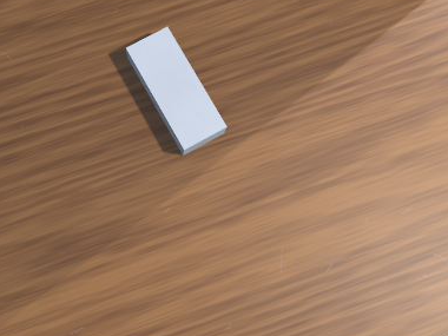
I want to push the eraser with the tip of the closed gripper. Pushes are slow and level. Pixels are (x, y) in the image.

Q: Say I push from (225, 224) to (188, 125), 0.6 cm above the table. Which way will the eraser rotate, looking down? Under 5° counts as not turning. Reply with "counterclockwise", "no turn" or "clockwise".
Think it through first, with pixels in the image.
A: In the image, it goes mostly up.
The center of mass is at (175, 91).
The push's line passes through the center of mass.
Pushing up, through the center of mass, slides it with almost no turn.
Answer: no turn
